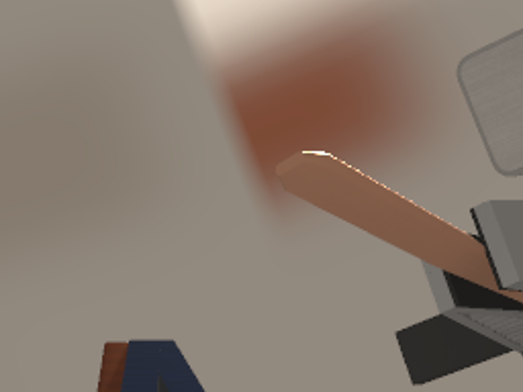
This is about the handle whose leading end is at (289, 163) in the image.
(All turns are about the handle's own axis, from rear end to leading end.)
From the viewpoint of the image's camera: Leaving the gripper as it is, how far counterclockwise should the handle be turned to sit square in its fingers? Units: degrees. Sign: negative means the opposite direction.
-4
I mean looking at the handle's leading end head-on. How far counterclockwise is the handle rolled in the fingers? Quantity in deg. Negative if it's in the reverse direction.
4
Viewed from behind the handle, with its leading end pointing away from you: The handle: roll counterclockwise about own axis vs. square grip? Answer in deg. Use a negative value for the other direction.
-4
